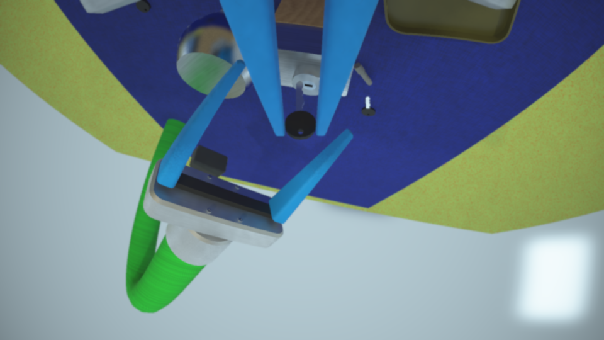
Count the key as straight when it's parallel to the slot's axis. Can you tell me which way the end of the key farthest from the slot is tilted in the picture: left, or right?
Right

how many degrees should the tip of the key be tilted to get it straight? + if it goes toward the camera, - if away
+6.5°

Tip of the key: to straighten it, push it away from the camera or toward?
Toward

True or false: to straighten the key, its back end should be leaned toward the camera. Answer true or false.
false

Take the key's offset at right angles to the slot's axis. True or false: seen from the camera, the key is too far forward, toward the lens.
True

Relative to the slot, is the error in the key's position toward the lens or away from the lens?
Toward the lens

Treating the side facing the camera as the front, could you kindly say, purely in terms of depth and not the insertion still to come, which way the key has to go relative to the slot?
Toward the back

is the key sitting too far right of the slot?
no
